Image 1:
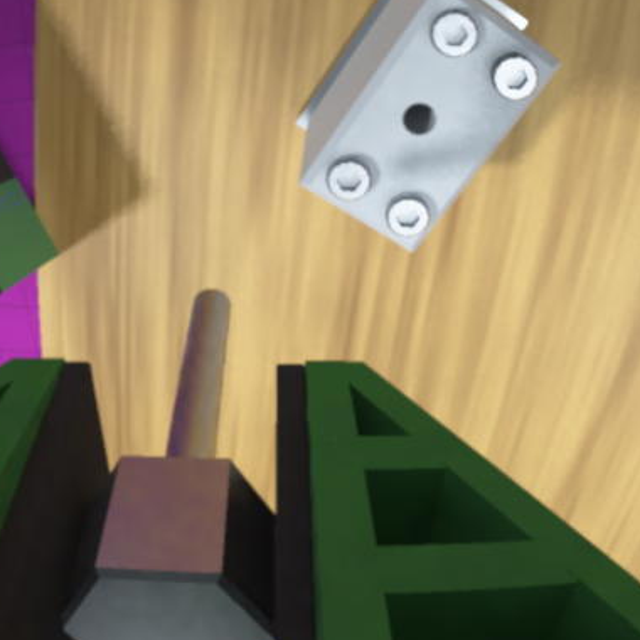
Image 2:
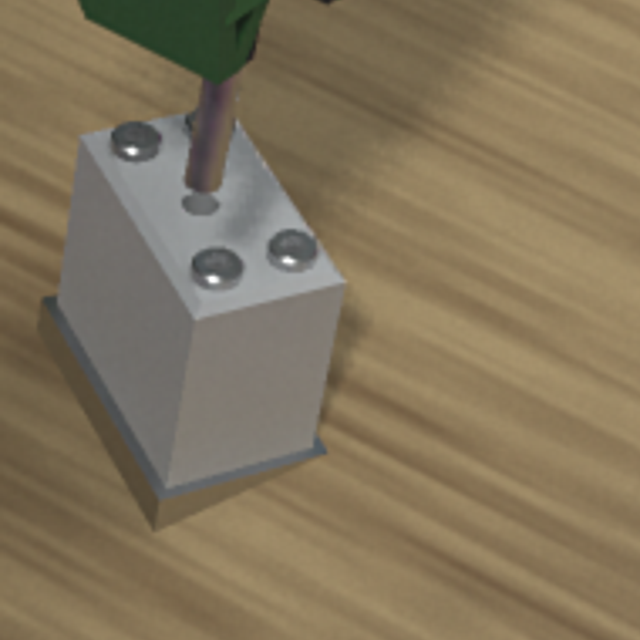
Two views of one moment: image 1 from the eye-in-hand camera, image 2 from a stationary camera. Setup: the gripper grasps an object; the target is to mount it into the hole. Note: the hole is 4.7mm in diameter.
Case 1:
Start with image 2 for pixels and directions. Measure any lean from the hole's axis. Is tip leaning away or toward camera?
toward
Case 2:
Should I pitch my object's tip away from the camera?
Yes.
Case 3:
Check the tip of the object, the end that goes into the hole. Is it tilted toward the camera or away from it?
Toward the camera
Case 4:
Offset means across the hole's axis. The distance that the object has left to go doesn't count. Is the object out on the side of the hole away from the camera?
No
